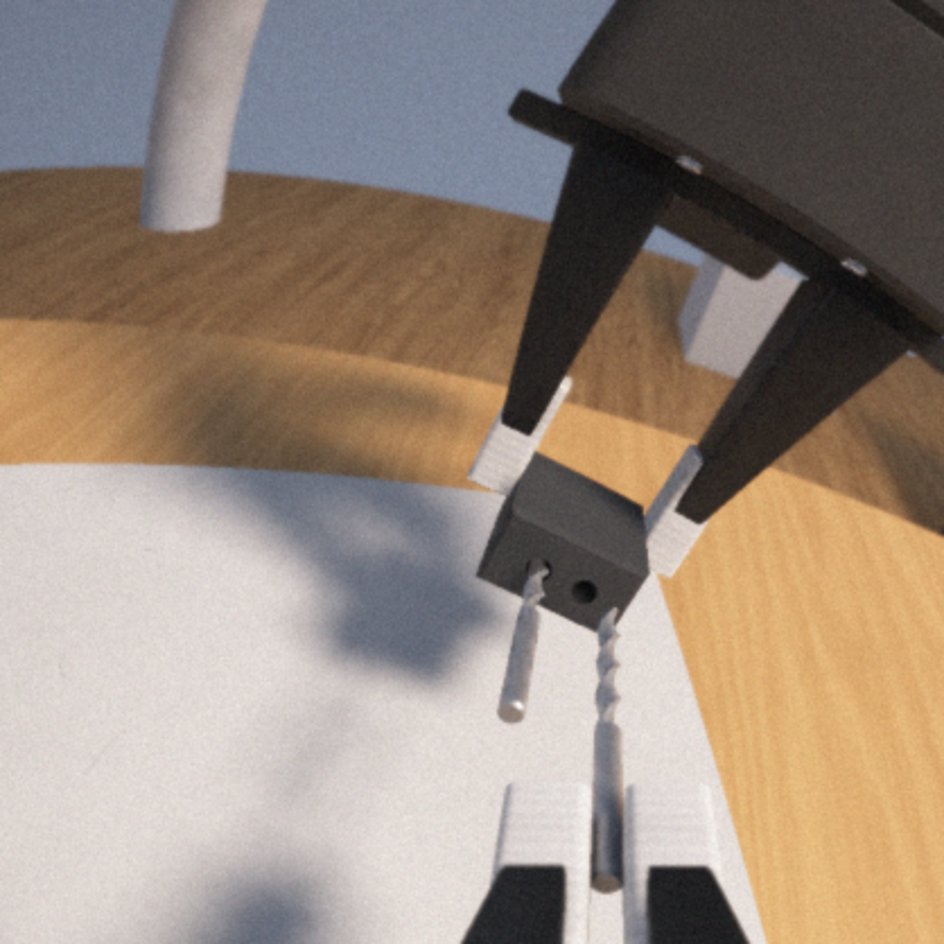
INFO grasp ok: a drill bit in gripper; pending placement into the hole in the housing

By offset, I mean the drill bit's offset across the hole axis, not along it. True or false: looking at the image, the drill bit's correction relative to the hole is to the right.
False
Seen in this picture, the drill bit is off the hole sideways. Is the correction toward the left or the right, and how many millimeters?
Toward the left, 4.6 mm
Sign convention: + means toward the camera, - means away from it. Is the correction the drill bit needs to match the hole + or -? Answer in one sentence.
The correction is -.
